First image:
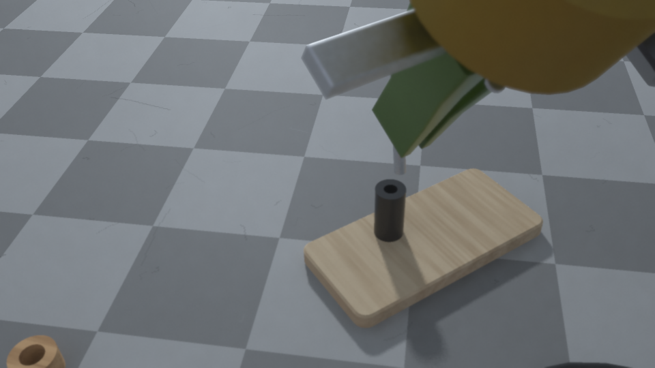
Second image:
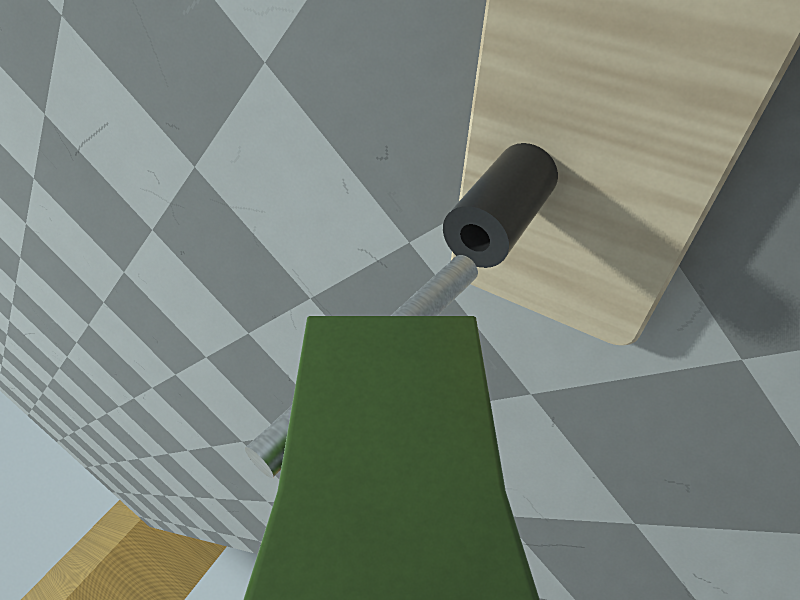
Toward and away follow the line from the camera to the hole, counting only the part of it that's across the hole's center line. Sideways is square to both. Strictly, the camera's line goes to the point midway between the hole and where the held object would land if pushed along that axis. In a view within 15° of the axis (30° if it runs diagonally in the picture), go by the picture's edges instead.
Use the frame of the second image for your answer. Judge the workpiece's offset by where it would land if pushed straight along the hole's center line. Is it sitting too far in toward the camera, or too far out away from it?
Too far in toward the camera
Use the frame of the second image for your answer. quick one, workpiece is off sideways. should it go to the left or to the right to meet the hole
to the left
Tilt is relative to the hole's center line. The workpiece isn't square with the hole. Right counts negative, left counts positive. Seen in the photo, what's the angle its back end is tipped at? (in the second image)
7°
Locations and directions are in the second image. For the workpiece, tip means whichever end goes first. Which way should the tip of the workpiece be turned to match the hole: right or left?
Left
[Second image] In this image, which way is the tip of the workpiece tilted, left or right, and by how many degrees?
Right, 7 degrees
